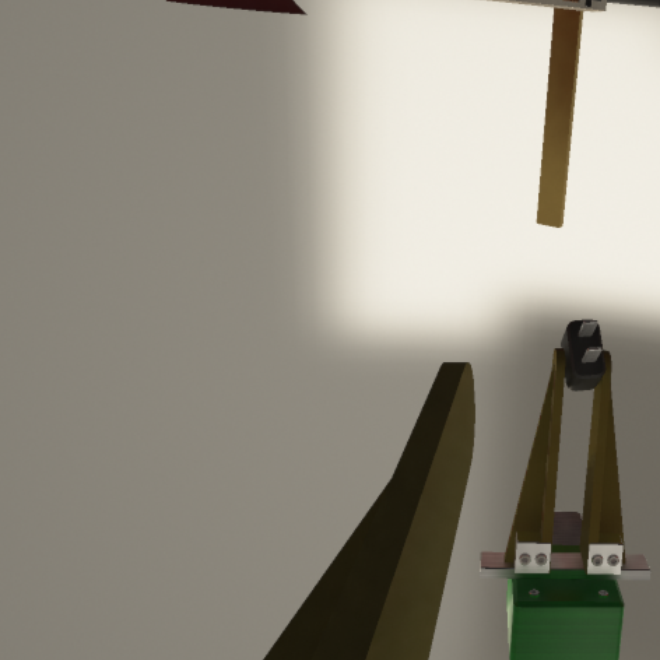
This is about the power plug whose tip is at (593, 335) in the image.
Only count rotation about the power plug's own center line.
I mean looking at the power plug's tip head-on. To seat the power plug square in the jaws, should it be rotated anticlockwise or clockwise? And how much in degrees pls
8 deg clockwise
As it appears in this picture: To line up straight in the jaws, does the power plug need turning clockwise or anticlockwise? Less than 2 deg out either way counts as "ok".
Clockwise
